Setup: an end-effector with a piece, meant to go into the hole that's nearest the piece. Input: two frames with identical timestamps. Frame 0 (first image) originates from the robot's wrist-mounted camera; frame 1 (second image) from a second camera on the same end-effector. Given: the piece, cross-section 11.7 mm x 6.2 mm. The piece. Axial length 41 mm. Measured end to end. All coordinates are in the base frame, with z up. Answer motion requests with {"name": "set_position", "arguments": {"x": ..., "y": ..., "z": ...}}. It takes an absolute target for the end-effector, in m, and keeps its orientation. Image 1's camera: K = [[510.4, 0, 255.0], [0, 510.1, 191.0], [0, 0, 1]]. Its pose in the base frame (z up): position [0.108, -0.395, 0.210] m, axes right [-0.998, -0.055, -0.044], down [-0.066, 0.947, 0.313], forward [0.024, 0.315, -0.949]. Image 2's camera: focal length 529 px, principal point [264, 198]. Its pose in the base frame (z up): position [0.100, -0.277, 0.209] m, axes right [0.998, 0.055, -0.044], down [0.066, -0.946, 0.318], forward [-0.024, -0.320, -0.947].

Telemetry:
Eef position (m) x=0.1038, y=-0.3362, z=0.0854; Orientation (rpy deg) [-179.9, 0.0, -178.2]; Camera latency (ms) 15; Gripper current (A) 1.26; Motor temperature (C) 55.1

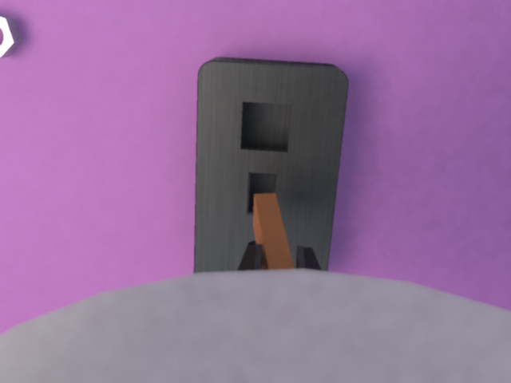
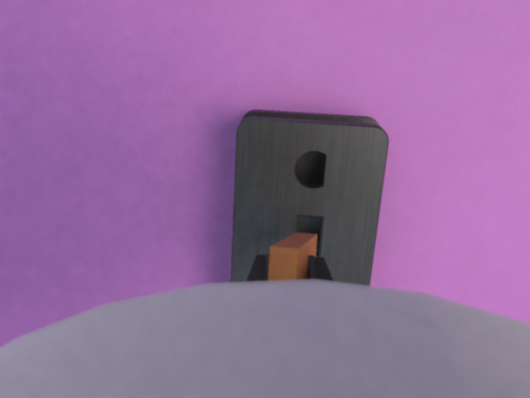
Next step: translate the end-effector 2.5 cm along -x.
{"name": "set_position", "arguments": {"x": 0.0788, "y": -0.3362, "z": 0.0854}}
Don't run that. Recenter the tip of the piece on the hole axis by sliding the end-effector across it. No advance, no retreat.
{"name": "set_position", "arguments": {"x": 0.1051, "y": -0.3364, "z": 0.0854}}
